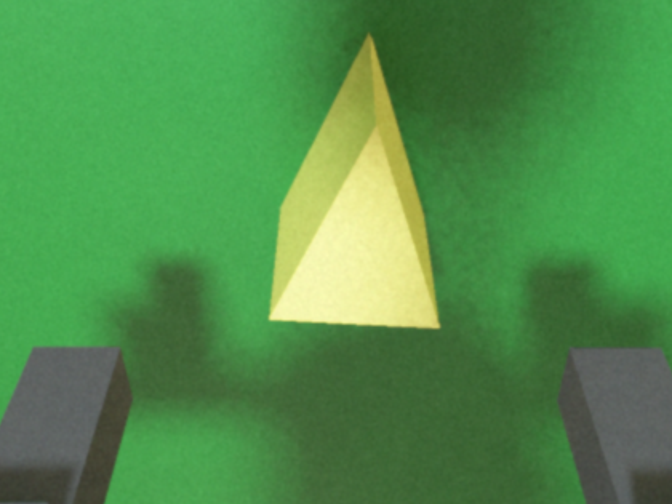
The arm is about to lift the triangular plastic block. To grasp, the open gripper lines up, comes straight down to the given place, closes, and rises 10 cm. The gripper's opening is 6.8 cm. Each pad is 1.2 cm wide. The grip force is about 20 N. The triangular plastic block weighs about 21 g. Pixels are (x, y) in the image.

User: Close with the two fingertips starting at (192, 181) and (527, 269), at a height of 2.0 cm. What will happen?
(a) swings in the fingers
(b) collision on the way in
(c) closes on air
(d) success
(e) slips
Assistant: d
